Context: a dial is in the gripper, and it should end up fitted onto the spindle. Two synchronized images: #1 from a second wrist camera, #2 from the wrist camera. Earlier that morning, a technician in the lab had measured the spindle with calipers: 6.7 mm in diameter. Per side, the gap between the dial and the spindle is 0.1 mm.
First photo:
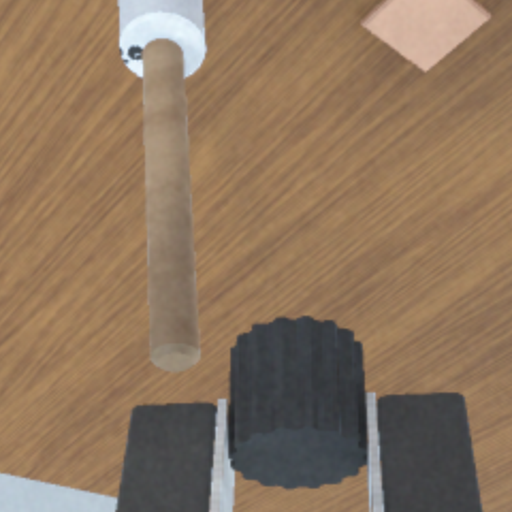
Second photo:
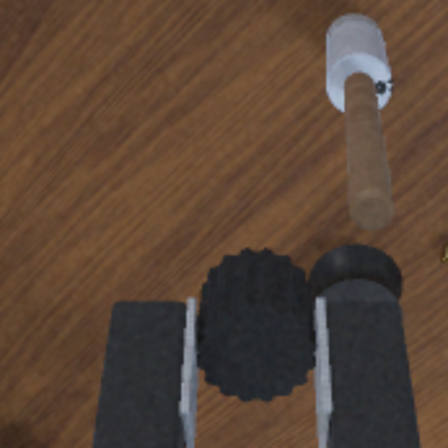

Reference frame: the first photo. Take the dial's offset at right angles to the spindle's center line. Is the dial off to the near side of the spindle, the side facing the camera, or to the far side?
near
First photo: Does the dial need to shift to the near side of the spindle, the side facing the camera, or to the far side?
far
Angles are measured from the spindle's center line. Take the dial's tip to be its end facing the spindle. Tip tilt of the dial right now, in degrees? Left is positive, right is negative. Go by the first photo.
-4.7°
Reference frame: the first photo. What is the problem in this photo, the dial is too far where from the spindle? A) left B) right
B
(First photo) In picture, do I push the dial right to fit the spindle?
No
